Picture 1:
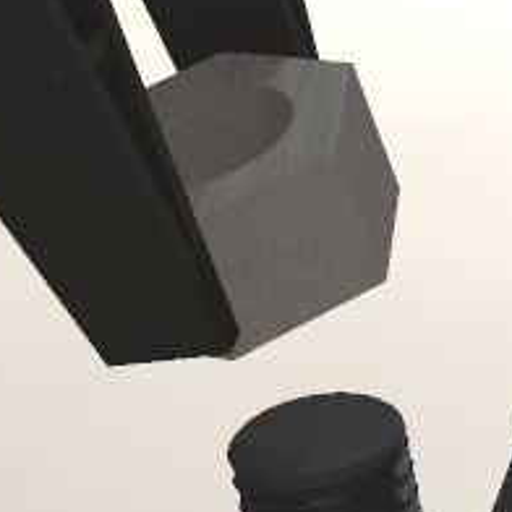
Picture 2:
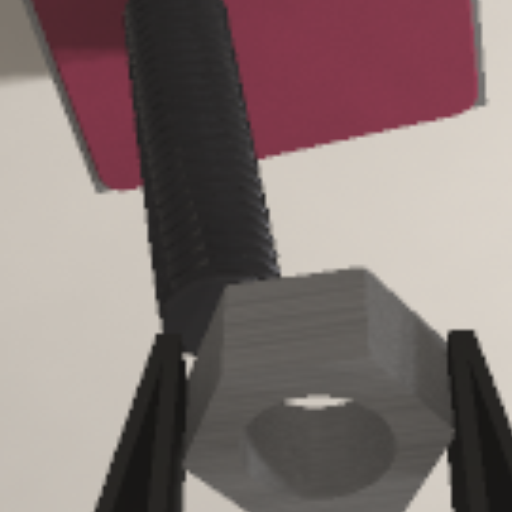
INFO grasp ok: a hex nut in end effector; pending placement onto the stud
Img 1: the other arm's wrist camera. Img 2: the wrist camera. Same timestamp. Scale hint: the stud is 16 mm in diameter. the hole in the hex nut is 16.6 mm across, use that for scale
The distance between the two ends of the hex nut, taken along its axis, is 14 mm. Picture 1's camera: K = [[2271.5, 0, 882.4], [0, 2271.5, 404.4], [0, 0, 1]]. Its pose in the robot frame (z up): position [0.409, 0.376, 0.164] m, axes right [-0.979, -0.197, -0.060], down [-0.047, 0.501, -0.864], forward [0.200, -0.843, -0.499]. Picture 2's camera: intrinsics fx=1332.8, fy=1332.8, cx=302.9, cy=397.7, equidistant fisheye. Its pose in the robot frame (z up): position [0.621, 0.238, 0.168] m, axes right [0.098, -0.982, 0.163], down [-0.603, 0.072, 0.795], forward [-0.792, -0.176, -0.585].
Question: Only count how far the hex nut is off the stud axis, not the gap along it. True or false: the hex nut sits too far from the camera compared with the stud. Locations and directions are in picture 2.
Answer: False

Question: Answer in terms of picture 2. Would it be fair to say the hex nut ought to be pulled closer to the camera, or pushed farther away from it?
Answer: pushed
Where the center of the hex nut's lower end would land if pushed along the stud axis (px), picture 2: (298, 277)
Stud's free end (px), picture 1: (315, 433)
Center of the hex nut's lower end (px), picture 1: (254, 264)
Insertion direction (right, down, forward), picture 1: [0.06, 0.86, 0.50]

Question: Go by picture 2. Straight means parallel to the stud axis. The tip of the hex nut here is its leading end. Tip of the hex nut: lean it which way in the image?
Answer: Left

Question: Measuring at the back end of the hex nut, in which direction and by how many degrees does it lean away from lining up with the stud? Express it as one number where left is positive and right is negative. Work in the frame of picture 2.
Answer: +8.4°
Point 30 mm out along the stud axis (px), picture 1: (247, 116)
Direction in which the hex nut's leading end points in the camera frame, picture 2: [0.00, -0.74, 0.68]
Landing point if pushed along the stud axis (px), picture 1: (280, 382)
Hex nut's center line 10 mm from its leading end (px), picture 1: (214, 171)
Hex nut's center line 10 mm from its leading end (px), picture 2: (317, 424)
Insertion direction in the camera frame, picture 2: [-0.16, -0.79, 0.58]
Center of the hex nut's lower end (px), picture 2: (316, 357)
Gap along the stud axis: 12 mm
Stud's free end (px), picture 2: (224, 321)

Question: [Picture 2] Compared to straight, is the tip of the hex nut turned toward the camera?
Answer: No

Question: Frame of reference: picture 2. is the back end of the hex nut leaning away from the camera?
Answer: no
